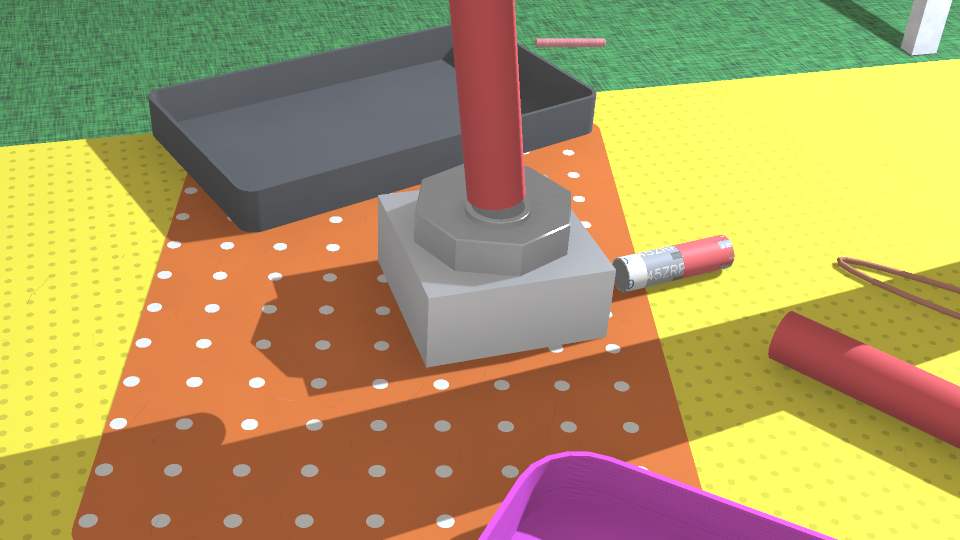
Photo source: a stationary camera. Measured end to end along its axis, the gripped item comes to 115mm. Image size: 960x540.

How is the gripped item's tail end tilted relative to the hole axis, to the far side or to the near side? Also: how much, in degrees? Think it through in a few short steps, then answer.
Leading end at (496,194)
50 mm back along its center line: (488,88)
If it were straight, that would be at (503,87)
The difference has a component of 0.4 px to the near side
At about 1.08 px/mm, that's 0.4 / 1.08 = 0.4 mm
Its tail end leans asin(0.4 / 50) = 0° that way
=> 0°
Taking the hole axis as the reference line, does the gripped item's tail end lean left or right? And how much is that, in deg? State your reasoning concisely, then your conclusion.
Leading end at (496,194)
50 mm back along its center line: (488,88)
If it were straight, that would be at (503,87)
The difference has a component of 15.5 px left
At about 2.48 px/mm, that's 15.5 / 2.48 = 6.2 mm
Its tail end leans asin(6.2 / 50) = 7° that way, so its leading end points right
=> left, 7°
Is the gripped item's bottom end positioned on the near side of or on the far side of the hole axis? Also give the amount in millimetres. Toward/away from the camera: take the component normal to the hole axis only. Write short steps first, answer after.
Leading end at (496,194), hole at (498,204)
Gap along the axis ≈ 31.0 mm
Pushed straight in, it lands at (491,254)
Its miss has a component of 50.3 px to the near side
Scale that way ≈ 1.17 px/mm
Offset = 50.3 / 1.17 = 43.0 mm
=> near side, 43.0 mm
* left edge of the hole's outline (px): (471,202)
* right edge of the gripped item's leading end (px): (525,193)
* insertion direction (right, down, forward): [-0.05, 0.82, 0.57]
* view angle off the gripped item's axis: 59°
